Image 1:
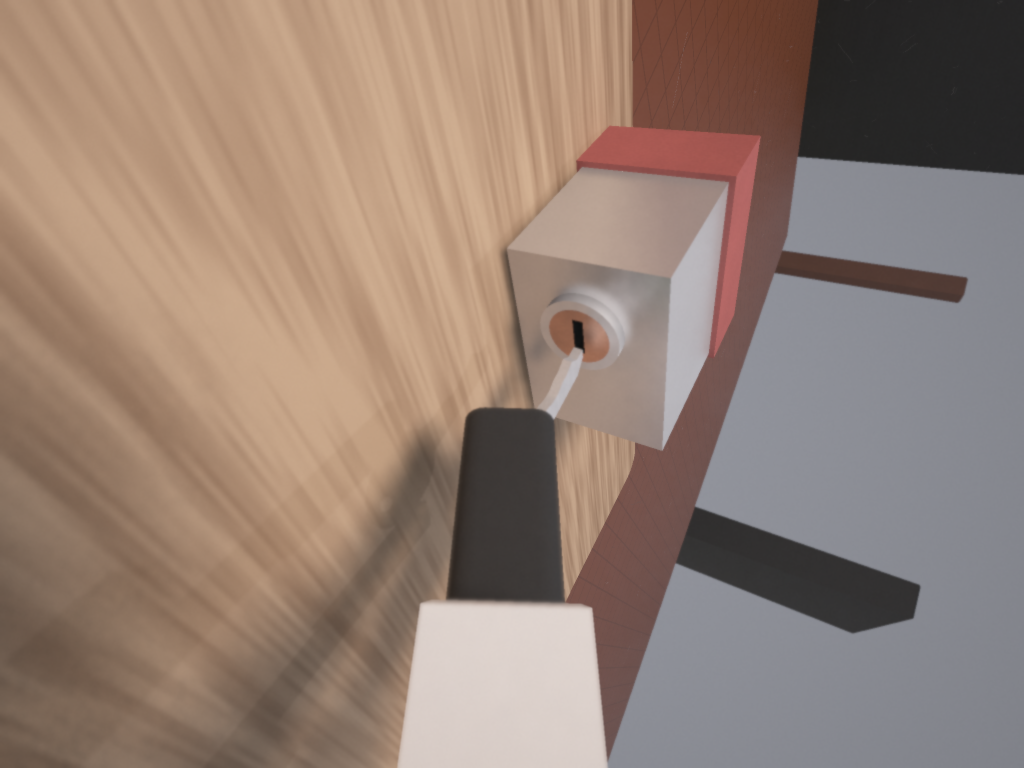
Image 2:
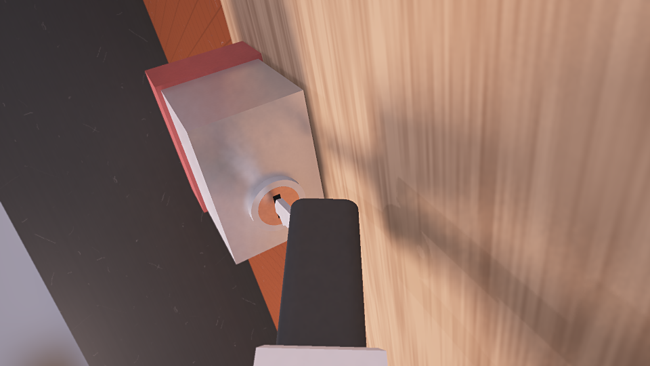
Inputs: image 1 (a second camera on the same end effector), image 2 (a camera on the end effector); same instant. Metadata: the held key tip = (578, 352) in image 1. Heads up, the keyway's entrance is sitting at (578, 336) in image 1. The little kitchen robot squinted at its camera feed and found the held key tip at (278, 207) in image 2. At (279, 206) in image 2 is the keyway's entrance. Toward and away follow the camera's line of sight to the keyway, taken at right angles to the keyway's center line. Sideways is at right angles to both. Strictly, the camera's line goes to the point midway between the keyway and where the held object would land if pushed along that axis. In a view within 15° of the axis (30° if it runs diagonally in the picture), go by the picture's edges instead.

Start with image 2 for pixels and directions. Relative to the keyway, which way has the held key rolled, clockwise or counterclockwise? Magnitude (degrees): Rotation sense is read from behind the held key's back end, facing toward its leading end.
6° clockwise

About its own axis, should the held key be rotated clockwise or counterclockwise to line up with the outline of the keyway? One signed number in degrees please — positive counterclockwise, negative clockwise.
6

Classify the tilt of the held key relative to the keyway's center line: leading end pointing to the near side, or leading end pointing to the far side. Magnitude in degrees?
9° to the far side

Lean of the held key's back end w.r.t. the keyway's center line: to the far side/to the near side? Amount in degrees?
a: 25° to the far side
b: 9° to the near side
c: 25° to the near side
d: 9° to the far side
b

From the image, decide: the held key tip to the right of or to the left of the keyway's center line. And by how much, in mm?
1 mm left

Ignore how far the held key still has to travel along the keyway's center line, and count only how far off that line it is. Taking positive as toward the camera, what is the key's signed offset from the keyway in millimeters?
+2 mm

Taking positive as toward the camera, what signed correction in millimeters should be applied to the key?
-2 mm

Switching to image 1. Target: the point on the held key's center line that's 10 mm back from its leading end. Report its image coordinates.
(559, 386)

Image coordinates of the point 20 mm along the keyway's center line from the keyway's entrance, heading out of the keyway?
(537, 397)

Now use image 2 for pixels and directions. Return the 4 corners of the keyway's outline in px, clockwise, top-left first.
(272, 196), (279, 193), (285, 215), (278, 218)

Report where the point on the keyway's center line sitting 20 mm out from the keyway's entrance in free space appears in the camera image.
(305, 239)

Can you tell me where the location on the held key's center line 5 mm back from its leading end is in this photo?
(283, 213)

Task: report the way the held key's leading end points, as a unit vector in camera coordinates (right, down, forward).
[-0.43, -0.32, 0.84]

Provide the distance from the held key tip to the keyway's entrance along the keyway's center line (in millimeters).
3

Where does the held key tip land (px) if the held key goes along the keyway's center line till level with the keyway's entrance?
(274, 203)

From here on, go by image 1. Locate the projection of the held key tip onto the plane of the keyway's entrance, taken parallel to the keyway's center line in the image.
(583, 344)
